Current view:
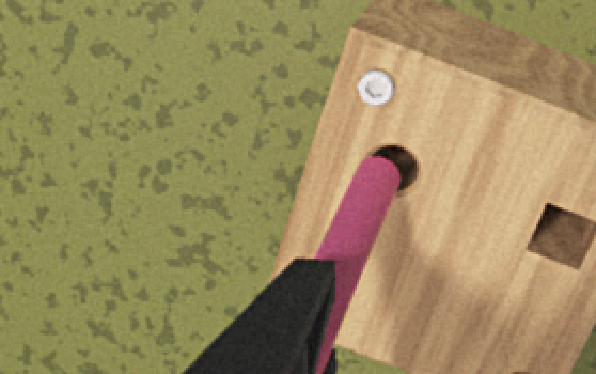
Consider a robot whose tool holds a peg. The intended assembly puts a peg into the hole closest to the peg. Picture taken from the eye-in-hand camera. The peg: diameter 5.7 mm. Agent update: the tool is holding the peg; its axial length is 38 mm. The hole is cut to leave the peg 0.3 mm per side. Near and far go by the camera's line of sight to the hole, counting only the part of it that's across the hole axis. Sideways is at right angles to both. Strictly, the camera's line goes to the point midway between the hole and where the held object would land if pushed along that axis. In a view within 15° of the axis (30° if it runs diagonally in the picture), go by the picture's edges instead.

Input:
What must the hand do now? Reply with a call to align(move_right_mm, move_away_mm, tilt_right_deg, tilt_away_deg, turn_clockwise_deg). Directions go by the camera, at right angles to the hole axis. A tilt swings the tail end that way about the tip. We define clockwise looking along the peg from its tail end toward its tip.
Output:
align(1.3, -1.1, -1, -8, 0)
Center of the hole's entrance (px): (392, 170)
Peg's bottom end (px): (378, 174)
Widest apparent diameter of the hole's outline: 50 px
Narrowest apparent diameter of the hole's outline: 45 px
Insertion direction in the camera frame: [0.08, -0.50, 0.86]
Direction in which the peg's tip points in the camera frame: [0.12, -0.61, 0.78]

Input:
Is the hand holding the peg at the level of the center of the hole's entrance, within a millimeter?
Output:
Yes
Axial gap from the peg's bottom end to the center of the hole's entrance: 0.5 mm
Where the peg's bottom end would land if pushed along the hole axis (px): (379, 172)
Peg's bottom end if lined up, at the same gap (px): (391, 172)
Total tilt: 8°
